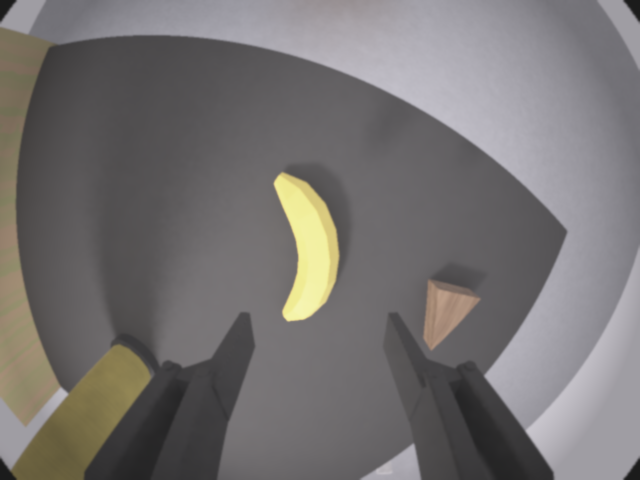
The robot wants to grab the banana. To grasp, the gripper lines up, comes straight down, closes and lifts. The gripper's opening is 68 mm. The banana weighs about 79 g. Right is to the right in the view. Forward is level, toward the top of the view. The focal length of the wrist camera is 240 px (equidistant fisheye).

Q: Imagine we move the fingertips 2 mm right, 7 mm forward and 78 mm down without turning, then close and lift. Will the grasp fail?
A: Yes

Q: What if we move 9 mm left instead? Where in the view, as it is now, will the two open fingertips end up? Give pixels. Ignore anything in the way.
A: (236, 329) and (368, 331)

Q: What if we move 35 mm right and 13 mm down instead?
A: (321, 318) and (435, 312)
